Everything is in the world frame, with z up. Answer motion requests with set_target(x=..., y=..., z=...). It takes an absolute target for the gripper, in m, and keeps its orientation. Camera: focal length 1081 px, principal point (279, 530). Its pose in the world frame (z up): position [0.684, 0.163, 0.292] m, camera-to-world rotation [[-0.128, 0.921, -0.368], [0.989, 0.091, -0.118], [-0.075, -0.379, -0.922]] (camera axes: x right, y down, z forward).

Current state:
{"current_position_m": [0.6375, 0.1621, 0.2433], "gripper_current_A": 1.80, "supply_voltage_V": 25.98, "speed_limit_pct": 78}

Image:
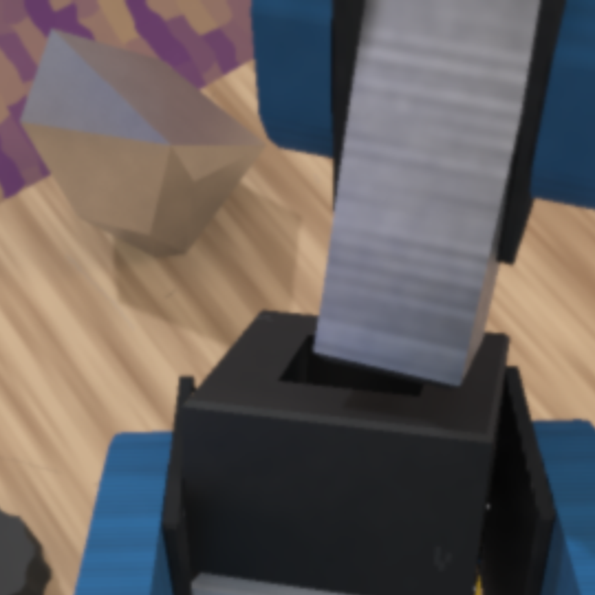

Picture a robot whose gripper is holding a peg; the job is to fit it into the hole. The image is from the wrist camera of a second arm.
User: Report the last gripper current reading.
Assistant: 1.80 A

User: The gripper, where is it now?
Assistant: [0.6375, 0.1621, 0.2433]

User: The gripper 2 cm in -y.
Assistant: set_target(x=0.6375, y=0.1421, z=0.2433)

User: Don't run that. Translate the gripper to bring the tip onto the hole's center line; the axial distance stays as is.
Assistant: set_target(x=0.6341, y=0.1591, z=0.2406)
